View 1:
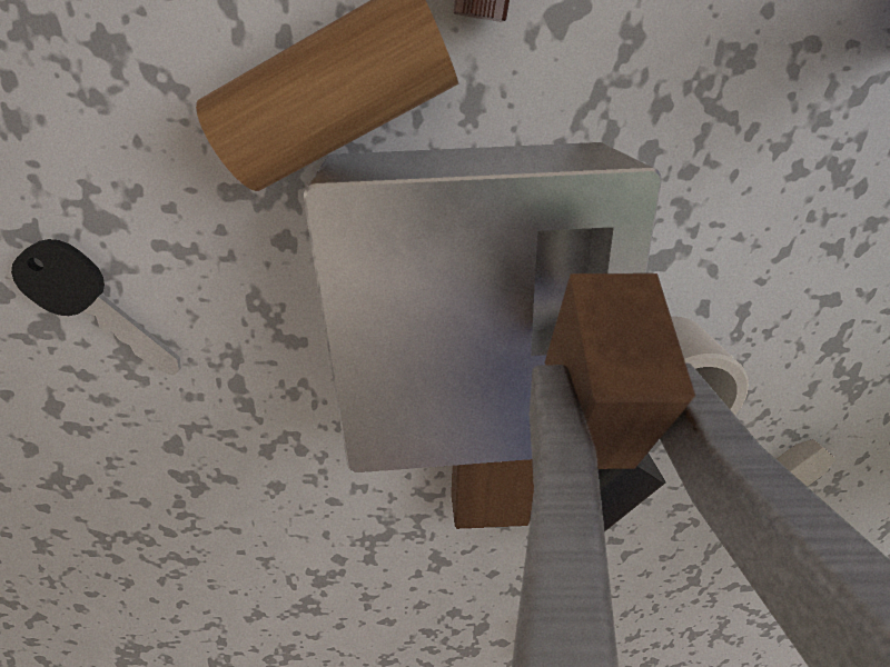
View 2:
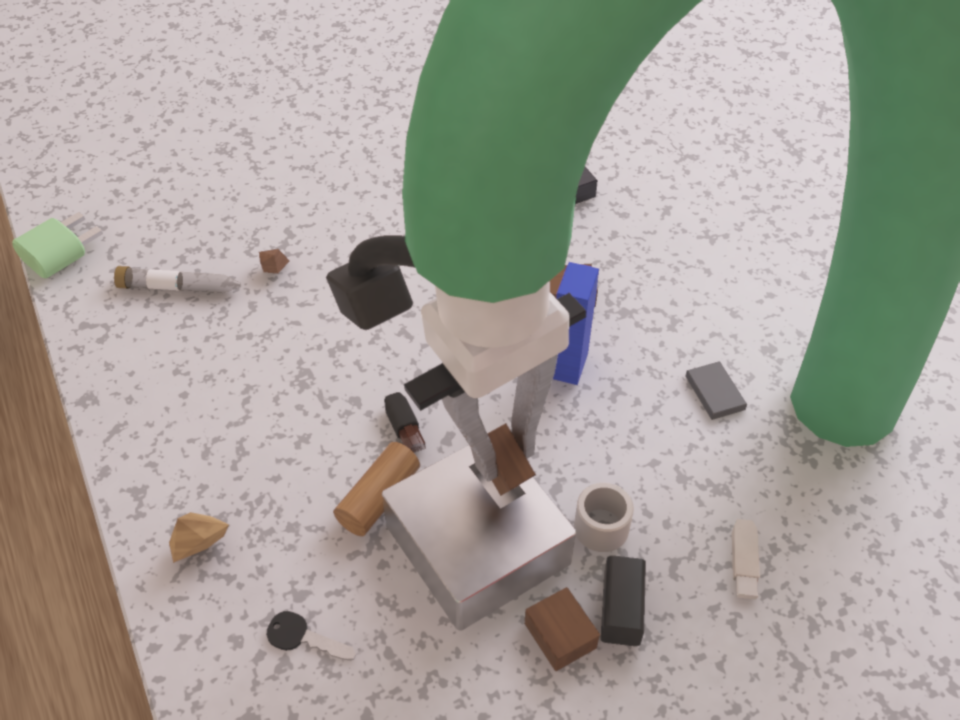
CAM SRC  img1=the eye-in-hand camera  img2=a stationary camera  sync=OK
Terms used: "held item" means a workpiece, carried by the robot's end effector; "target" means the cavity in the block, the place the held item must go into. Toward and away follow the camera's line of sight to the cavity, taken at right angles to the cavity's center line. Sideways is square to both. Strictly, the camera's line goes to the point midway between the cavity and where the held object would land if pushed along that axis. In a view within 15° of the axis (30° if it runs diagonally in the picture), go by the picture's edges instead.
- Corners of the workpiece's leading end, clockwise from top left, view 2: x=472, y=446, x=495, y=433, x=523, y=481, x=500, y=494
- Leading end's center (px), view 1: x=593, y=320
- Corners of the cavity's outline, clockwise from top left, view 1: x=537, y=231, x=613, y=227, x=597, y=351, x=530, y=356
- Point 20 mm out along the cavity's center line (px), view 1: x=596, y=335
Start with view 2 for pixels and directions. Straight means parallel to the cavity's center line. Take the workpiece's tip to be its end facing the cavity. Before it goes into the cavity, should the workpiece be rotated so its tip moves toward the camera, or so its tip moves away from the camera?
It should be rotated so its tip moves toward the camera.
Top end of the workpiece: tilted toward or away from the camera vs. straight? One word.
toward
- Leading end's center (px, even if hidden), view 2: x=498, y=463
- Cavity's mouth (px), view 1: x=569, y=295
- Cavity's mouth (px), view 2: x=497, y=479
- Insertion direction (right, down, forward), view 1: [-0.08, -0.48, 0.87]
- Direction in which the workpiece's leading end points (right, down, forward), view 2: [-0.18, 0.25, 0.95]
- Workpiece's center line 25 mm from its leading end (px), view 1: x=615, y=427
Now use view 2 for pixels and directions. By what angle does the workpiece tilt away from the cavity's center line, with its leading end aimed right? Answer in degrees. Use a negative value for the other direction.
-11
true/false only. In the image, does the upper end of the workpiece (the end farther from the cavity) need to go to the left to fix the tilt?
true
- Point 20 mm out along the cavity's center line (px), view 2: x=497, y=460
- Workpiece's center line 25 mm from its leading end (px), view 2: x=507, y=456
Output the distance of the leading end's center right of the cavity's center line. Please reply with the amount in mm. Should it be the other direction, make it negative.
0.4
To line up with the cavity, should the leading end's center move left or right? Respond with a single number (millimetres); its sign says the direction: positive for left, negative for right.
0.4
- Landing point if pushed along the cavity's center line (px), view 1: x=574, y=292
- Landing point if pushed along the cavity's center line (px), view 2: x=497, y=478
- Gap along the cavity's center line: 14.6 mm
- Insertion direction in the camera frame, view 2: [0.00, 0.64, 0.77]
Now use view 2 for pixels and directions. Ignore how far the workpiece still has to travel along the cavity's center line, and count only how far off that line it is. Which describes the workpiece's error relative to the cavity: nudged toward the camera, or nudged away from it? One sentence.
It's nudged away from the camera.
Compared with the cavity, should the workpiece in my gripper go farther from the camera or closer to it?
It should go closer to the camera.
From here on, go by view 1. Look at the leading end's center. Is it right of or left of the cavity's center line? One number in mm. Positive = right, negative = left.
1.3
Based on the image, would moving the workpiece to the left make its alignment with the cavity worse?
No
